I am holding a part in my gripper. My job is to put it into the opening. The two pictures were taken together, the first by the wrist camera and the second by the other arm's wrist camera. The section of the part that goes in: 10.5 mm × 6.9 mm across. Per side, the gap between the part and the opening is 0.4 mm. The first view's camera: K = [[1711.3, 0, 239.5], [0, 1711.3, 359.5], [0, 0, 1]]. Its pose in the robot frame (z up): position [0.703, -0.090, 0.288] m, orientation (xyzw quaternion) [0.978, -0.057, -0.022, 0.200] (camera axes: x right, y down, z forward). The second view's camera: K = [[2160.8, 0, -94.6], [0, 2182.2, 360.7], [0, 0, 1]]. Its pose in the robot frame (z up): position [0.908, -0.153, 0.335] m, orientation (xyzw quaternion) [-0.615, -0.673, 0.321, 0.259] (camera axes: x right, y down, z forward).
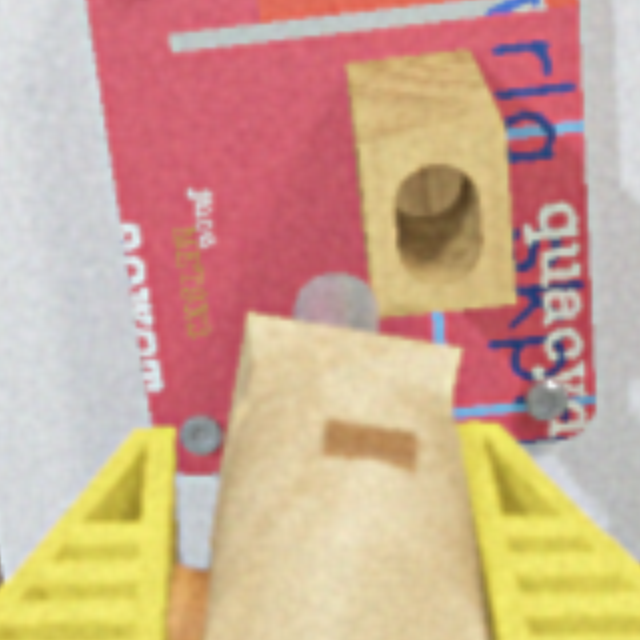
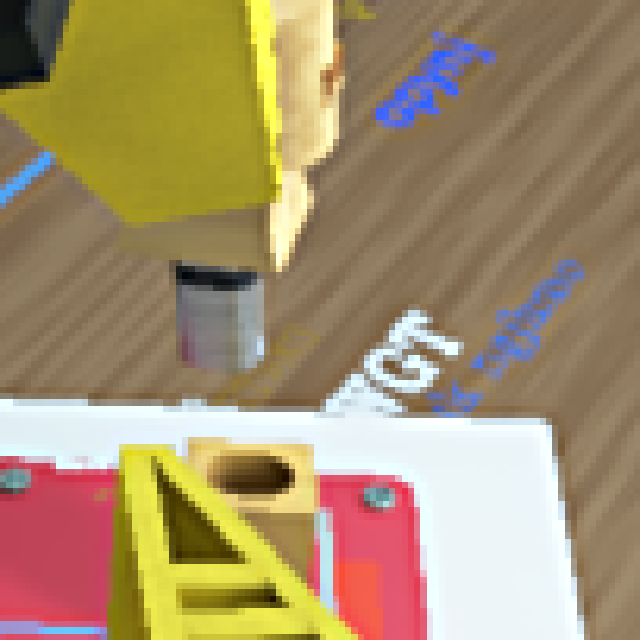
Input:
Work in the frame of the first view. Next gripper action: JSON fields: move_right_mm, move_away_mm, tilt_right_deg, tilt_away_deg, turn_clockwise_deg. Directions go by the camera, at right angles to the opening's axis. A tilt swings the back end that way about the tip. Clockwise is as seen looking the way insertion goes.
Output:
{"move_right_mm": 10.4, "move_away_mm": -3.5, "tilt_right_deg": 3, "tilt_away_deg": -5, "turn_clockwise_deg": -16}
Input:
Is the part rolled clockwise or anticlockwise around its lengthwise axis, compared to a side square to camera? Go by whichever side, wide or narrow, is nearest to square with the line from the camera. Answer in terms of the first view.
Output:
clockwise
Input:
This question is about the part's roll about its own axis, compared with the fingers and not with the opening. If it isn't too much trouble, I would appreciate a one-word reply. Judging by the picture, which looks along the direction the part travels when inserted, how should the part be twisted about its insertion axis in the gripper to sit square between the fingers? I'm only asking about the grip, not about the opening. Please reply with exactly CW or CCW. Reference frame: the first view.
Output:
CCW
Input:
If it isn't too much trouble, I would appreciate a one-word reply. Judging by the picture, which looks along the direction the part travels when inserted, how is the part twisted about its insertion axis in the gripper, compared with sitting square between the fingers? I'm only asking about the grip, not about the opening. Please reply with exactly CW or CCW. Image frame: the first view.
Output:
CW
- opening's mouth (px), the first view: (438, 225)
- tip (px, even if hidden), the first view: (332, 327)
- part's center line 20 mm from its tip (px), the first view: (329, 453)
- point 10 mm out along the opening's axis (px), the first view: (449, 264)
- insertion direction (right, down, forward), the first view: [0.02, -0.39, 0.92]
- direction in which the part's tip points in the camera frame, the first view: [0.06, -0.48, 0.88]
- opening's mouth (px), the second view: (249, 474)
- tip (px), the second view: (220, 354)
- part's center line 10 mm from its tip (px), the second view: (217, 290)
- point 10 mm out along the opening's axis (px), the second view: (254, 415)
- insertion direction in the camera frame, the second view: [0.05, 0.75, 0.66]
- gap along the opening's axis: 10.7 mm
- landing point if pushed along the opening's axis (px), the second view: (216, 417)
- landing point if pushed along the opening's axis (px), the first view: (329, 281)
